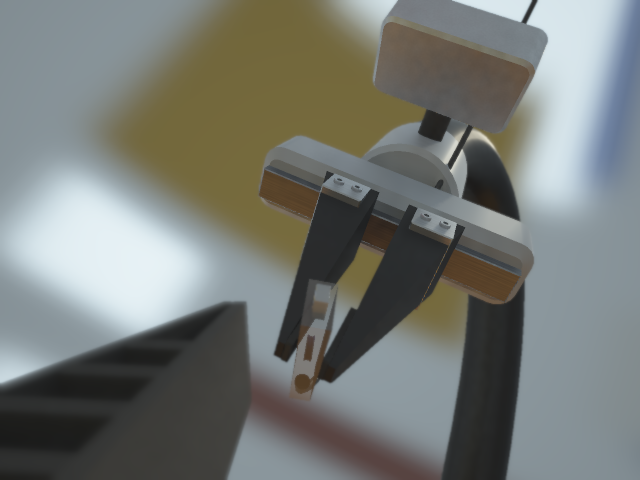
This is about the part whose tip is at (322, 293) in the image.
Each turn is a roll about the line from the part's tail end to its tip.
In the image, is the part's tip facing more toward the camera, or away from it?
Toward
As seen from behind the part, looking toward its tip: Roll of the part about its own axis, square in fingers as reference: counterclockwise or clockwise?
Clockwise
